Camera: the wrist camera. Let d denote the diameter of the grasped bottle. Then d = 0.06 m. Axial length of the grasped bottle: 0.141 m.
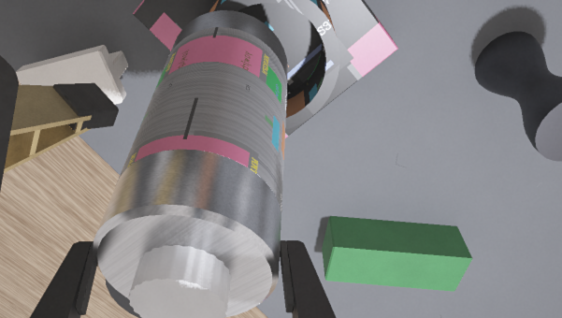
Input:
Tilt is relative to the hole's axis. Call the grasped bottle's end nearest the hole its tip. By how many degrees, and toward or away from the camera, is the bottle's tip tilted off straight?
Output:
8 degrees, toward the camera.

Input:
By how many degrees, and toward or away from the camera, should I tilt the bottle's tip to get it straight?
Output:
8 degrees, away from the camera.

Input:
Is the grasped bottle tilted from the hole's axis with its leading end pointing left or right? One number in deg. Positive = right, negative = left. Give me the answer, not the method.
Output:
0

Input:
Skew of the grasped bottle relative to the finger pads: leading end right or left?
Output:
Right
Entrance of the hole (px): [266, 67]
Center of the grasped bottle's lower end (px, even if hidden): [229, 68]
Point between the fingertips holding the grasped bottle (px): [190, 244]
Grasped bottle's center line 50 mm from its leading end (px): [216, 126]
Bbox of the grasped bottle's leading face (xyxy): [175, 13, 283, 114]
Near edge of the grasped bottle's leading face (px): [235, 13]
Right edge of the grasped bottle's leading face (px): [282, 77]
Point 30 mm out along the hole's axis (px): [264, 90]
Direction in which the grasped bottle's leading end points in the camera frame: [0.09, -0.74, 0.66]
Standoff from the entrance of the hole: 4 mm
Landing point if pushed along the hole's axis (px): [230, 65]
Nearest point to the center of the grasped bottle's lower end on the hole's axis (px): [266, 70]
